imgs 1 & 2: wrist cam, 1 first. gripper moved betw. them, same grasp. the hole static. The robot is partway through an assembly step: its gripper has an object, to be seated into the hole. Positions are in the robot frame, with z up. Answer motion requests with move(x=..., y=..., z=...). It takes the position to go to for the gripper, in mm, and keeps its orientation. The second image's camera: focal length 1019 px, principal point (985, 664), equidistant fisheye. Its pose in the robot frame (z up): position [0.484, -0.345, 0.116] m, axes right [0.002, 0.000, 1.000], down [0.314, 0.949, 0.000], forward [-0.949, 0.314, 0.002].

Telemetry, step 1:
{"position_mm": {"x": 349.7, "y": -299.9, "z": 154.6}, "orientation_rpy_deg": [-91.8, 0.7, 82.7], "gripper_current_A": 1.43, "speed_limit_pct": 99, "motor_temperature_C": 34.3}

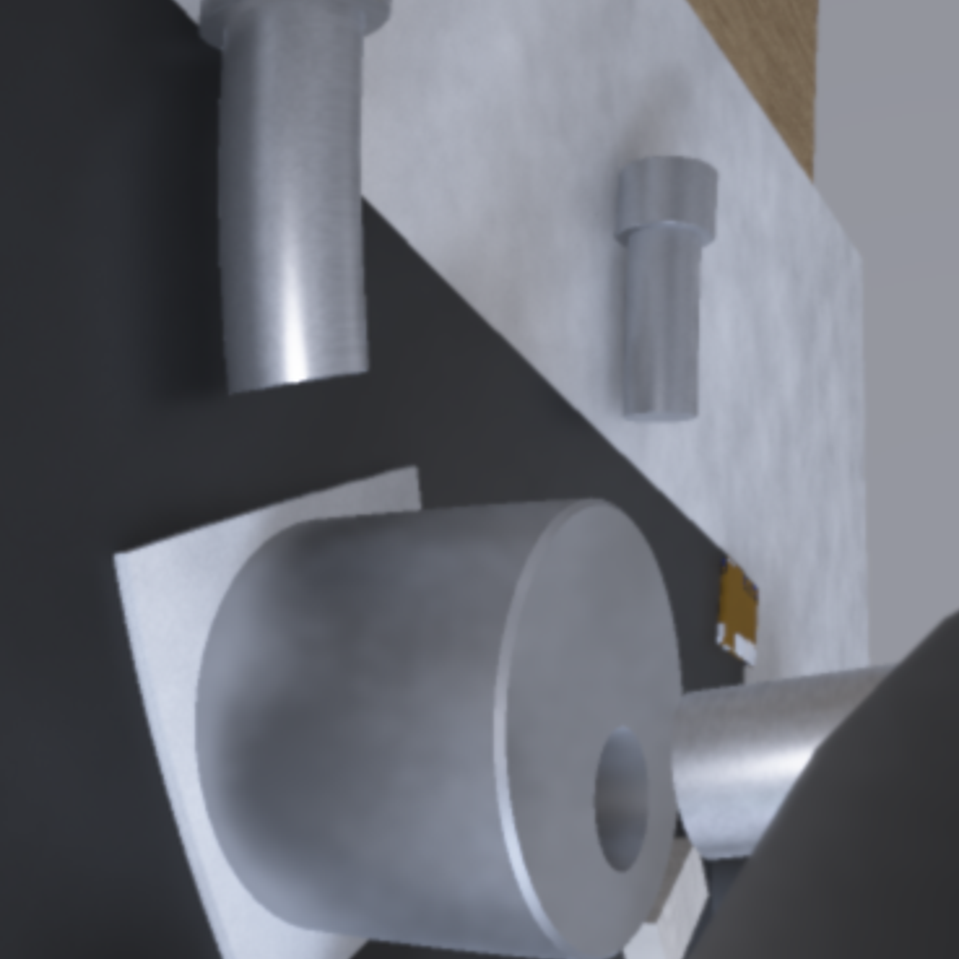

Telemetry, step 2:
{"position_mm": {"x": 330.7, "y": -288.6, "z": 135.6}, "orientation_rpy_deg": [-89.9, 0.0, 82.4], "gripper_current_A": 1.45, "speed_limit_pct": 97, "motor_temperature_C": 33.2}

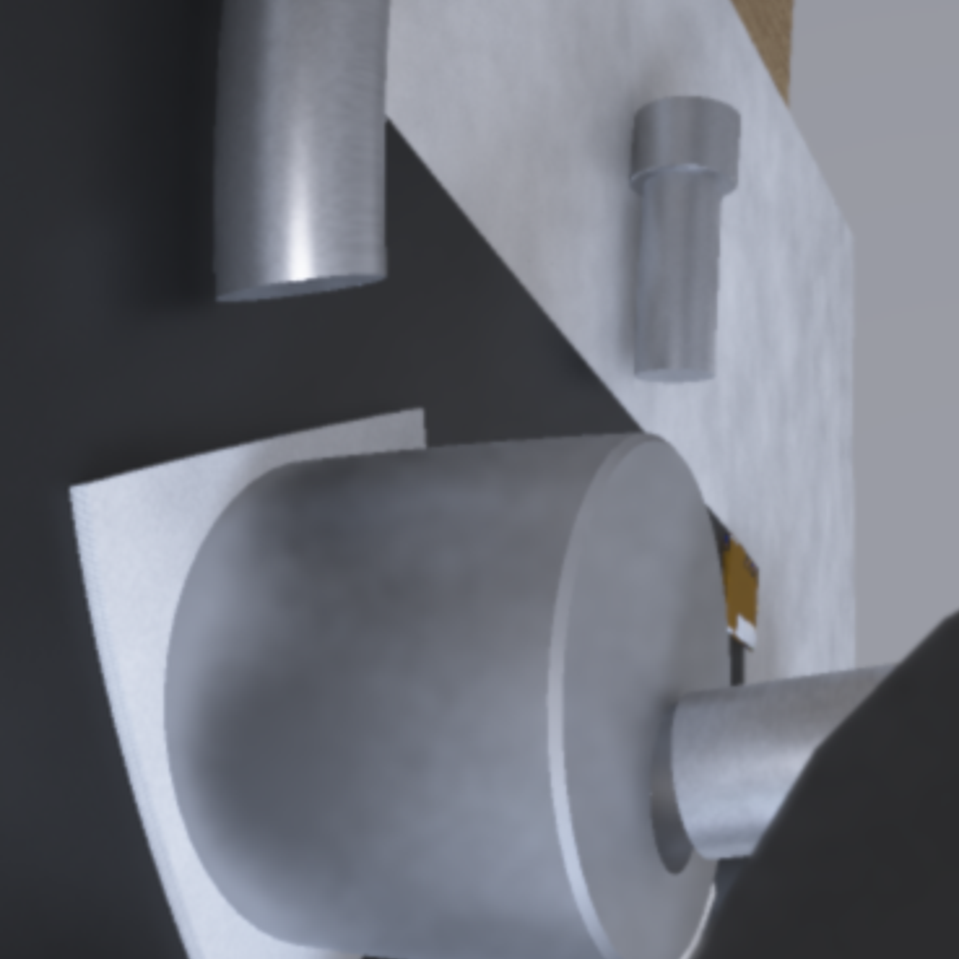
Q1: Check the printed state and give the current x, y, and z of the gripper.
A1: {"x": 330.7, "y": -288.6, "z": 135.6}
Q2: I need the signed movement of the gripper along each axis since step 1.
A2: {"x": -19.0, "y": 11.3, "z": -19.0}
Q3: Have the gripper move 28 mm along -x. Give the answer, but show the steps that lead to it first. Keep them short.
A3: Now at {"x": 330.7, "y": -288.6, "z": 135.6}
Move by {"x": -28.0, "y": 0.0, "z": 0.0}
x: 330.7 - 28.0 = 302.7
y: -288.6 + 0.0 = -288.6
z: 135.6 + 0.0 = 135.6
Final answer: move(x=302.7, y=-288.6, z=135.6)
